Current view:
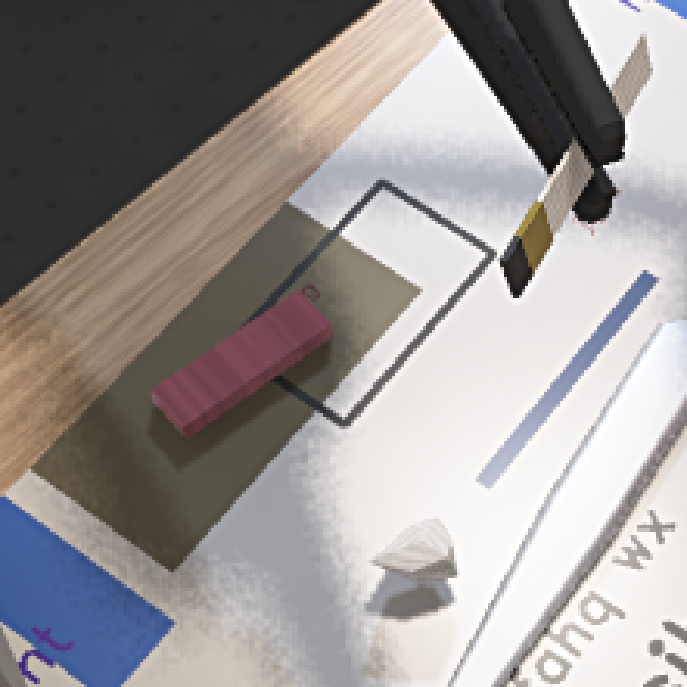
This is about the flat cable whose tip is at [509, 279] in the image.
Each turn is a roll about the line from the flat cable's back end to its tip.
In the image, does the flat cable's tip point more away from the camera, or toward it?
Toward

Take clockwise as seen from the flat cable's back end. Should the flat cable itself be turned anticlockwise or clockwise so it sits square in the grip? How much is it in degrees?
Anticlockwise, 19°
